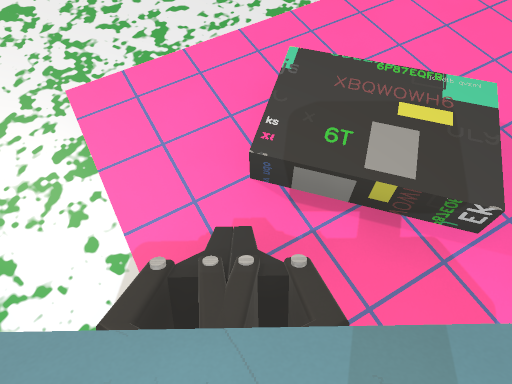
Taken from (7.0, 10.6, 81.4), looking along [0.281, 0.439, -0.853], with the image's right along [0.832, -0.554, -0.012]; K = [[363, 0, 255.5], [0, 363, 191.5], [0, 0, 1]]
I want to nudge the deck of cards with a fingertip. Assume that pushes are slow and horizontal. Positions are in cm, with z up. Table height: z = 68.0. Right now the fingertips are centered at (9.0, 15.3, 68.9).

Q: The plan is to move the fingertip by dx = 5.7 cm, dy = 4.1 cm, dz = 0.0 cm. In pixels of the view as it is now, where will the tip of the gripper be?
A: (291, 117)

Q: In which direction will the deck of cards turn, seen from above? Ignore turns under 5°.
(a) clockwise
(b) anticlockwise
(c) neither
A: a
